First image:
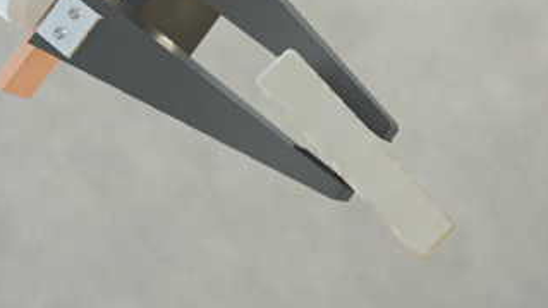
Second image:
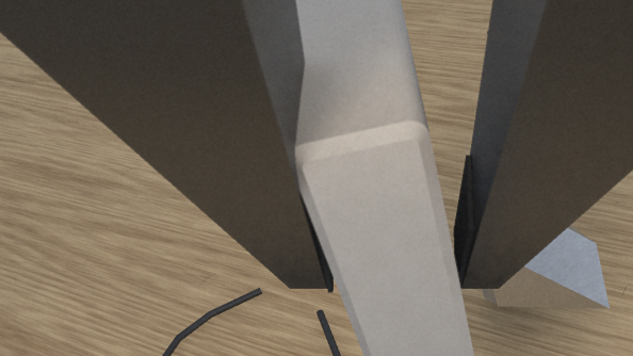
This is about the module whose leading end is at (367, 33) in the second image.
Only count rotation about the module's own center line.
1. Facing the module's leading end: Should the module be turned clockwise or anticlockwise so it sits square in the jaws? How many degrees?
anticlockwise, 11°
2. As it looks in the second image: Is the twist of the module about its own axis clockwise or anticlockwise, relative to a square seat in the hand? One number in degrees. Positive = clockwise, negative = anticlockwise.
-11
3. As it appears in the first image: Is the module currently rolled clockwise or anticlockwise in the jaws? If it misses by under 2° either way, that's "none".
clockwise
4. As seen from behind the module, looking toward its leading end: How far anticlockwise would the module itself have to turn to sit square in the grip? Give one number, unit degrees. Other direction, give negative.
-11
